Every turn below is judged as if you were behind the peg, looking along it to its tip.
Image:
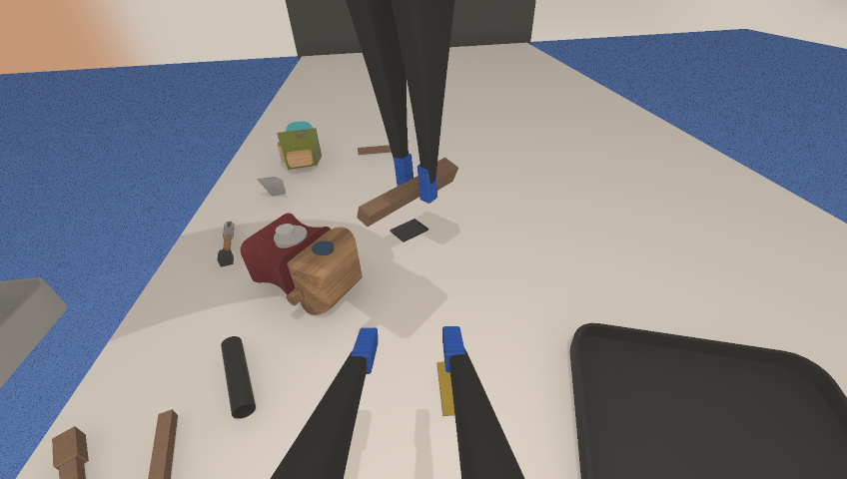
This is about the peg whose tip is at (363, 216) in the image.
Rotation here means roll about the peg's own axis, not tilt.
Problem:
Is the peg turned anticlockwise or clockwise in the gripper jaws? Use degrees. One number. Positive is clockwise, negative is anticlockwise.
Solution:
-18
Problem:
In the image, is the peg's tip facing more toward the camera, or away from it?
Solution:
Toward
